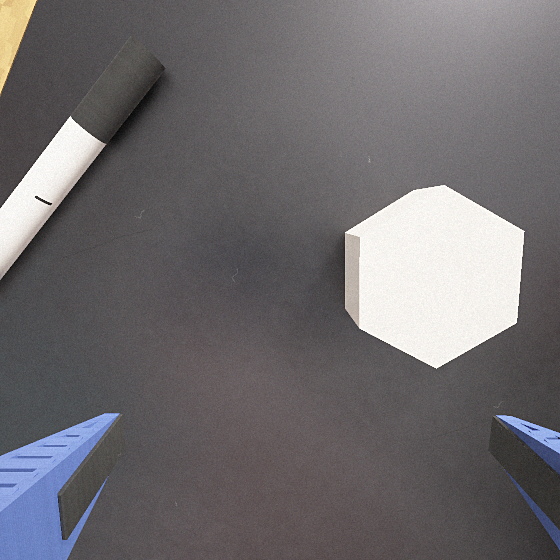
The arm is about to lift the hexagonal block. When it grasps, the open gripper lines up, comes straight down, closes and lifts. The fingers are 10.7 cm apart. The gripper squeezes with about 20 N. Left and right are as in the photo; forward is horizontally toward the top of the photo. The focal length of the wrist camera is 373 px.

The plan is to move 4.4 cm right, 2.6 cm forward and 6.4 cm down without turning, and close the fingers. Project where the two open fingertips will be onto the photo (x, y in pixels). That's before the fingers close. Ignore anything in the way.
(276, 296) and (512, 298)

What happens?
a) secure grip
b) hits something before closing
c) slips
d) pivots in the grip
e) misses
a

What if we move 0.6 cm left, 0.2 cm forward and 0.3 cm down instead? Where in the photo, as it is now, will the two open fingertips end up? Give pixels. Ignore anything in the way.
(107, 420) and (465, 422)

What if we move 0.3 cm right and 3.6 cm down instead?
(168, 377) and (444, 379)
